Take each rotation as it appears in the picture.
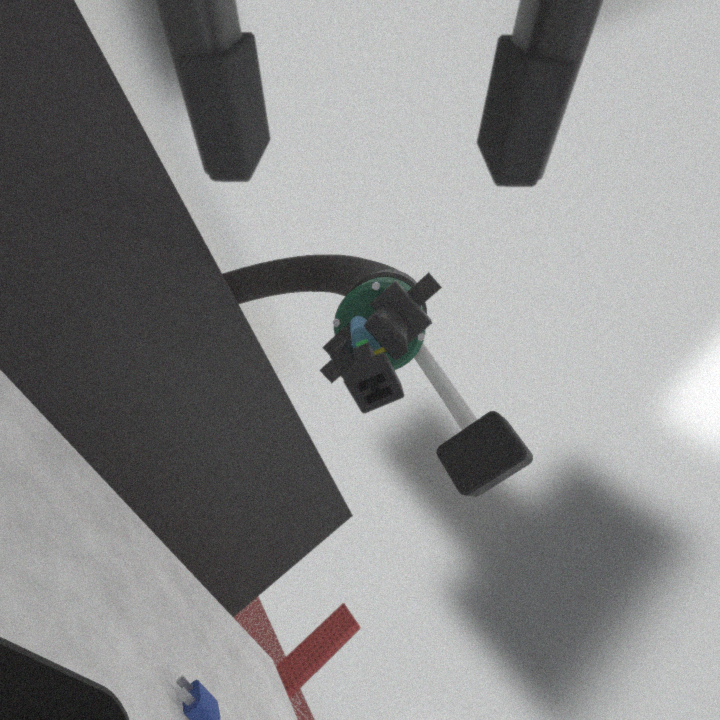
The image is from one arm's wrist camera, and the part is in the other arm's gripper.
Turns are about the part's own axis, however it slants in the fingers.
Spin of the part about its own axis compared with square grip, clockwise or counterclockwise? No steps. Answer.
Clockwise
